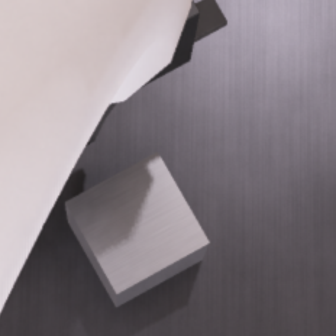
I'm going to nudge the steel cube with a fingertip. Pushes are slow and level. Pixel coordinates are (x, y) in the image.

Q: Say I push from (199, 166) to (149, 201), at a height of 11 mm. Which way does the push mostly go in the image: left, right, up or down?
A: left

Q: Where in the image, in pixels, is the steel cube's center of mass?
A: (136, 232)

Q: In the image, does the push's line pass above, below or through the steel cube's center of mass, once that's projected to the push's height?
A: Above it

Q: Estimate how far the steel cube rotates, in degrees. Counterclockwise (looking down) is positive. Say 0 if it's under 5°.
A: 13
